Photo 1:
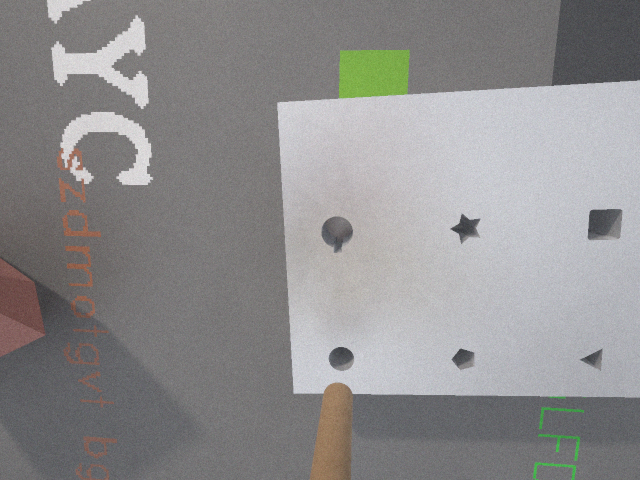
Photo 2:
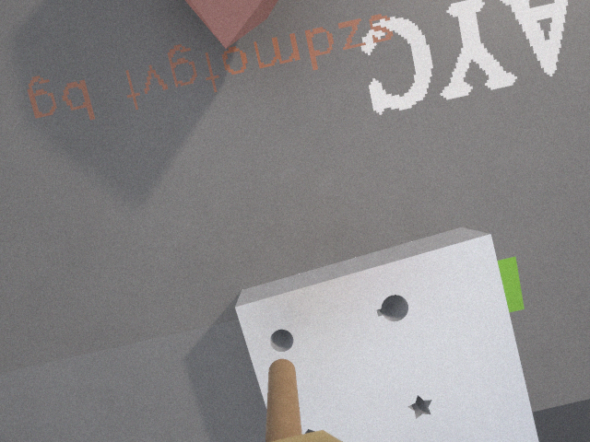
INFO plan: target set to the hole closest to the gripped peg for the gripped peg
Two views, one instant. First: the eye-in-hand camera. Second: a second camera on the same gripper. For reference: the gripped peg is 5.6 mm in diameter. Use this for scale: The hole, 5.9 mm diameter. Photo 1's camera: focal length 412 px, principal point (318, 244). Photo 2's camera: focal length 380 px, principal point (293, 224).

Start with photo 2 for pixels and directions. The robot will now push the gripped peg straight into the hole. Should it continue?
Yes. It's lined up and straight, so guide it straight in.
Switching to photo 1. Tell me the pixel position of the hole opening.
(341, 359)
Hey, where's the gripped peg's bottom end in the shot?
(338, 394)
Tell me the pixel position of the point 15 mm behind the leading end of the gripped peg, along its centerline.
(333, 444)
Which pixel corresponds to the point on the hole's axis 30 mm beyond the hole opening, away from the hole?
(333, 444)
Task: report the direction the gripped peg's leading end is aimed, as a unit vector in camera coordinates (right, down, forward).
[0.10, -0.16, 0.98]
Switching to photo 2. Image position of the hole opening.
(281, 340)
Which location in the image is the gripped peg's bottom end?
(282, 370)
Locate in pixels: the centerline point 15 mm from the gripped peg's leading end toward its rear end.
(283, 412)
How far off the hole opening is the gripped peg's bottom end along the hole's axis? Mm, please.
15.5 mm
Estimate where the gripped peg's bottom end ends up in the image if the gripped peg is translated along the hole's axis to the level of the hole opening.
(282, 340)
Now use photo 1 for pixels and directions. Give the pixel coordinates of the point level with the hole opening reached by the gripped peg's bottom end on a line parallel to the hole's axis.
(341, 358)
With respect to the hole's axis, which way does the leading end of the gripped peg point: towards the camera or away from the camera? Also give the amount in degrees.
1° away
